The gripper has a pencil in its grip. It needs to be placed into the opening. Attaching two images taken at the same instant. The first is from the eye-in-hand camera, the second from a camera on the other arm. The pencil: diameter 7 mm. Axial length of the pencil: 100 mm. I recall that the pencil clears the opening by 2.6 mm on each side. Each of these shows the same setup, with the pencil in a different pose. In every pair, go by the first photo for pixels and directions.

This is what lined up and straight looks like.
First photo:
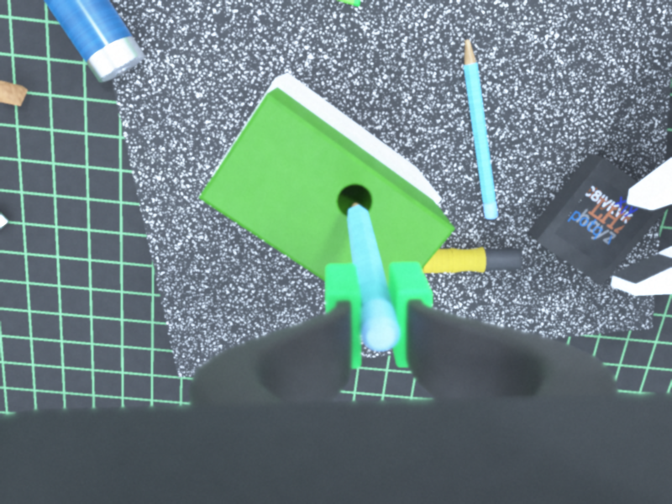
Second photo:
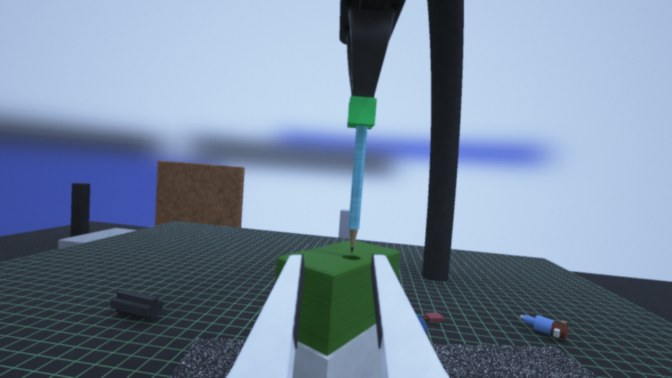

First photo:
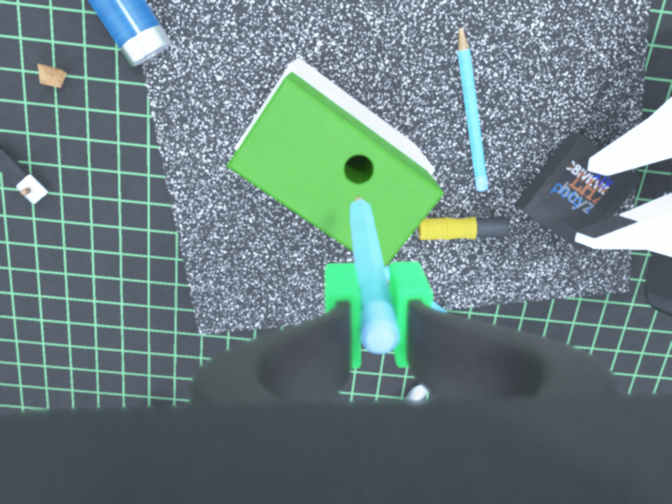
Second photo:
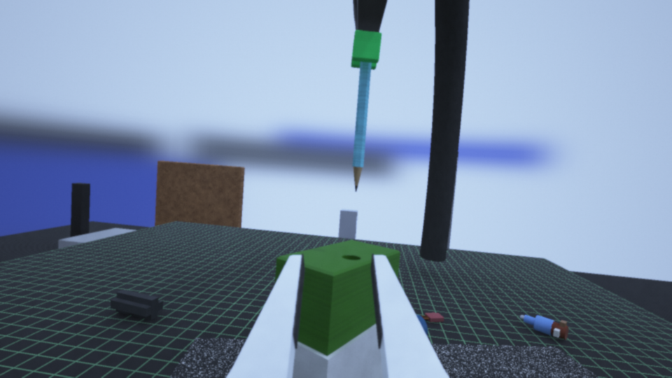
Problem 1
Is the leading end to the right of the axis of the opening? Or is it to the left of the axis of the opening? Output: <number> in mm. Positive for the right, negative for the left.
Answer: -2.2

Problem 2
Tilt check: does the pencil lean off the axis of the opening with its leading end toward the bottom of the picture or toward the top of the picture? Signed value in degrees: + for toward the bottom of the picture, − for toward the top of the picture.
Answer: 0

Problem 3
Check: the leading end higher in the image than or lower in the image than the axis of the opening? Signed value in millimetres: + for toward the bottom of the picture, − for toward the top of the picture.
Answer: 0.4

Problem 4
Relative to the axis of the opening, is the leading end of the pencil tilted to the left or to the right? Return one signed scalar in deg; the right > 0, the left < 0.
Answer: 0

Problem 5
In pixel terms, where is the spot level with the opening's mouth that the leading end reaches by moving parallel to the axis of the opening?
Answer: (353, 170)

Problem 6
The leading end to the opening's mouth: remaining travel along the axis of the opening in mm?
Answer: 41.9 mm

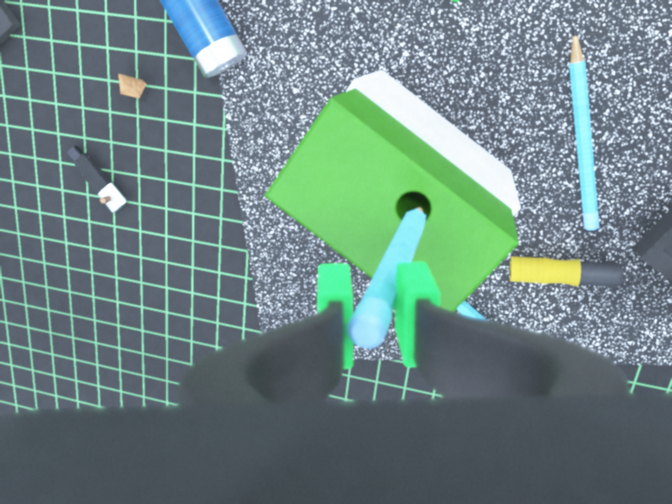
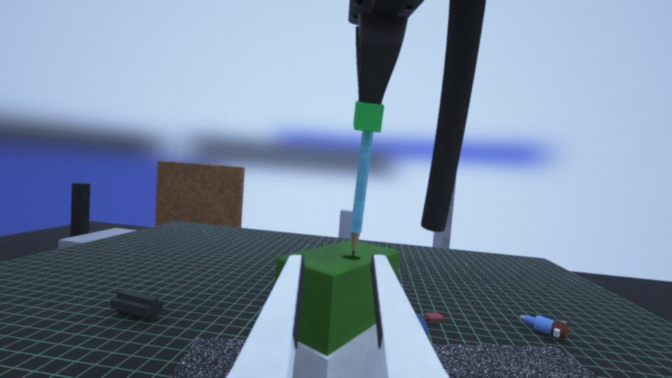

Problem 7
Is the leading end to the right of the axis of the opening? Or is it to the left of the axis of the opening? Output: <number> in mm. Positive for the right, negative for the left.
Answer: 2.2

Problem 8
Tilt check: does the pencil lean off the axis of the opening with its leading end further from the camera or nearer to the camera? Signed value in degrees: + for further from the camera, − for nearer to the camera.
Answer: 2

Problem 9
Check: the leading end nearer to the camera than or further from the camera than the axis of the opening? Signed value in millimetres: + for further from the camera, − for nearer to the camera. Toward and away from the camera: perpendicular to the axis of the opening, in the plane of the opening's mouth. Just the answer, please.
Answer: -1.4

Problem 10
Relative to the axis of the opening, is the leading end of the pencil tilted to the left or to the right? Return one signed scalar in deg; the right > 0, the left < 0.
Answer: 1

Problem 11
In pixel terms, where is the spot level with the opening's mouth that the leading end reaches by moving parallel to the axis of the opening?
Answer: (420, 207)

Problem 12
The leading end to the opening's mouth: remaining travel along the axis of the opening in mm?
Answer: 1.0 mm
